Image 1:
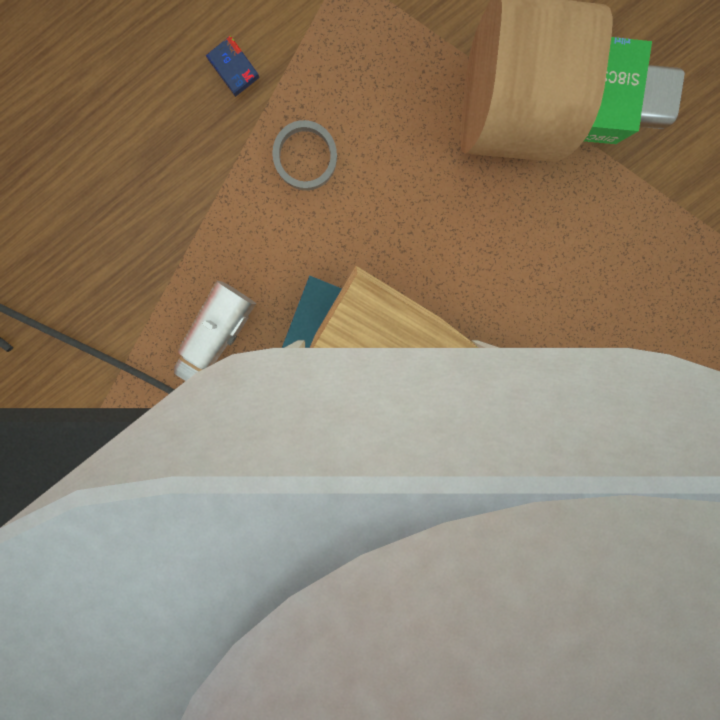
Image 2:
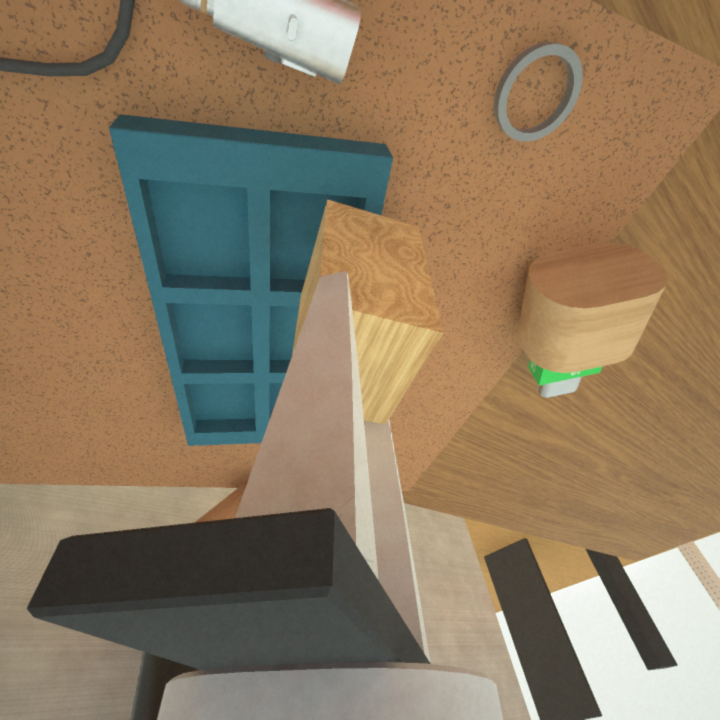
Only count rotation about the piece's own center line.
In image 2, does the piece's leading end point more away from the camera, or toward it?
away
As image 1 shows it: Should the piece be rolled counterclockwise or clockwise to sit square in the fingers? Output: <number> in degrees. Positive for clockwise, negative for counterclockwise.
-31
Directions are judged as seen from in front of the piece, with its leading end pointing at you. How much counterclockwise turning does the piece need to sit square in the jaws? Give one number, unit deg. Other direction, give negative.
-31
